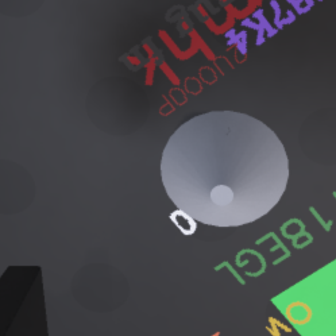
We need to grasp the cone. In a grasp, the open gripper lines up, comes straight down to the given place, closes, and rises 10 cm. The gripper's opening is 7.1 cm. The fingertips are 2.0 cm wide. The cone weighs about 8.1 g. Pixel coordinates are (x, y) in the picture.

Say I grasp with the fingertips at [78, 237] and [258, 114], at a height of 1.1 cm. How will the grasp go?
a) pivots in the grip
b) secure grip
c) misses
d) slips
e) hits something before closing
d
